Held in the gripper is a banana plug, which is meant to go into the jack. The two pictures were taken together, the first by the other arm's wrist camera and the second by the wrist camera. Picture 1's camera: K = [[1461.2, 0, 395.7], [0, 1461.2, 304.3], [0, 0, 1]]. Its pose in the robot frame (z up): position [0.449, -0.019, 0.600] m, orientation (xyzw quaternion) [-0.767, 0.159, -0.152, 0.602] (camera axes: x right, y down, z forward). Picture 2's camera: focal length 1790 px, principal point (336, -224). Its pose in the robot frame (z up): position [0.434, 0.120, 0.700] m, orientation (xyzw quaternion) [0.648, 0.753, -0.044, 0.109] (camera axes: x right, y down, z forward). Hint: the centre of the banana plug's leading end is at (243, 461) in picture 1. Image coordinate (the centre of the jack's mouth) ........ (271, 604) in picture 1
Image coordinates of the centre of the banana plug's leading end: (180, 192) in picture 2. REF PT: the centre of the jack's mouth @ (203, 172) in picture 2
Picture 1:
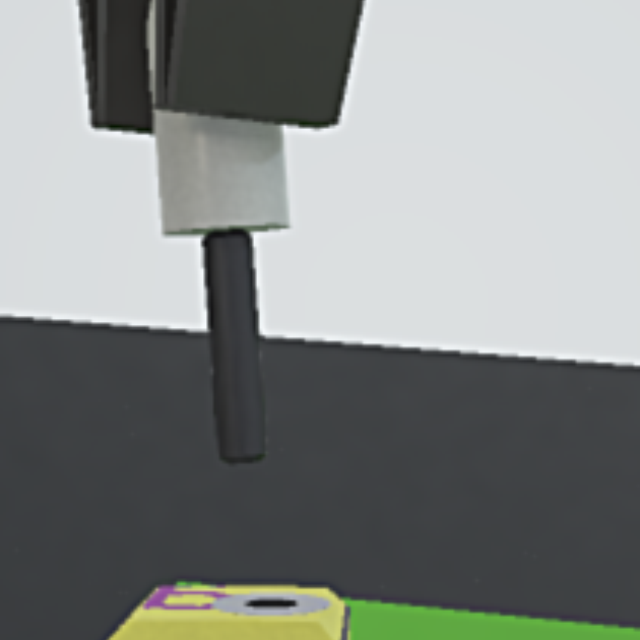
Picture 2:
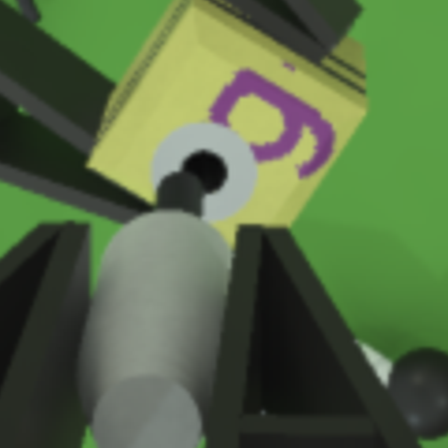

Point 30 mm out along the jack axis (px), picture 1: (276, 226)
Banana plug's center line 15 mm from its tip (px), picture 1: (229, 269)
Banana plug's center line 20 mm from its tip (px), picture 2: (166, 288)
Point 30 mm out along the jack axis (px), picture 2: (174, 339)
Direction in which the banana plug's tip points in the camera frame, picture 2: [-0.04, -0.11, 0.99]
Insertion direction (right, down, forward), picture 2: [0.00, -0.19, 0.98]
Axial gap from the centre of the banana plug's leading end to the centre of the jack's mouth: 11.5 mm
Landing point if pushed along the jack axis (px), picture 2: (191, 138)
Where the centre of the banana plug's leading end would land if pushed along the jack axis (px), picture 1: (241, 610)
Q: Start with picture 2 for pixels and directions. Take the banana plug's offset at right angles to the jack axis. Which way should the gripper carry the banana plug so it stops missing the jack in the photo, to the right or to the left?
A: It should carry it to the right.
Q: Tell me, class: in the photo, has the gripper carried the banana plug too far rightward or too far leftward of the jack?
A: It has carried it too far leftward.
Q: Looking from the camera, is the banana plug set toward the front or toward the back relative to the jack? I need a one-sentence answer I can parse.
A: It is set toward the front.
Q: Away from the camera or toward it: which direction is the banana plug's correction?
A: Away from the camera.
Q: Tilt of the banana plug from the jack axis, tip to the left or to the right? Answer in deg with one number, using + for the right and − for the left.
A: -1
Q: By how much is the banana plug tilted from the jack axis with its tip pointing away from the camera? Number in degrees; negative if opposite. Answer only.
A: 5
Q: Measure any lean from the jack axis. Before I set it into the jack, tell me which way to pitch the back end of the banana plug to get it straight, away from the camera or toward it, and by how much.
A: Away from the camera by 5°
